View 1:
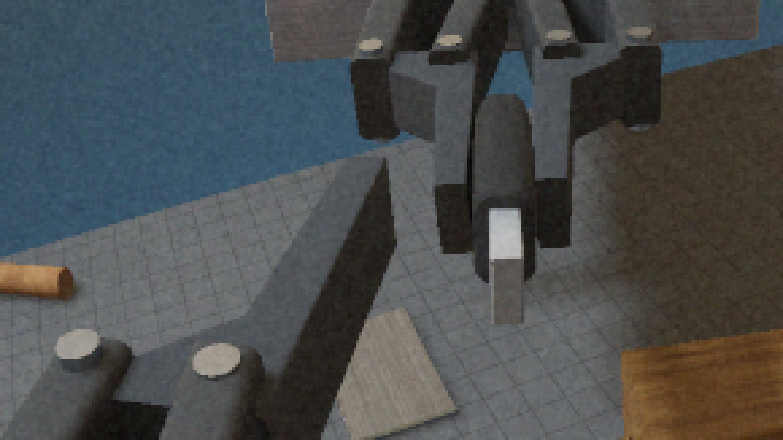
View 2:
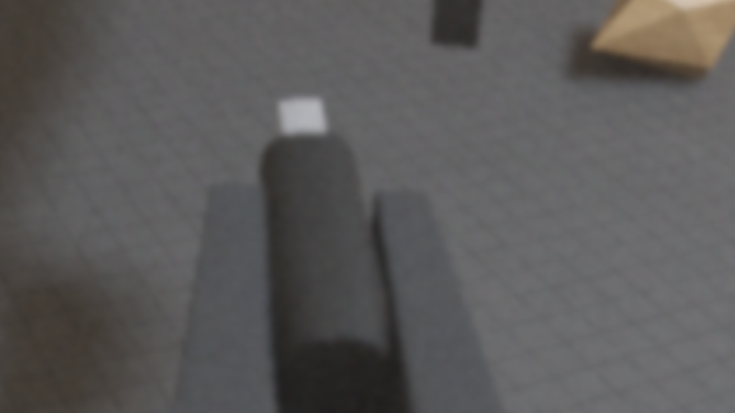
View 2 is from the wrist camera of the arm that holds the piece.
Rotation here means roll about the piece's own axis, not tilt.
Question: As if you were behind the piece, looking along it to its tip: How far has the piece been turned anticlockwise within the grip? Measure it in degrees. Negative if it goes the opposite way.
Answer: 4
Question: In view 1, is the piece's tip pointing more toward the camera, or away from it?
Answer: Toward
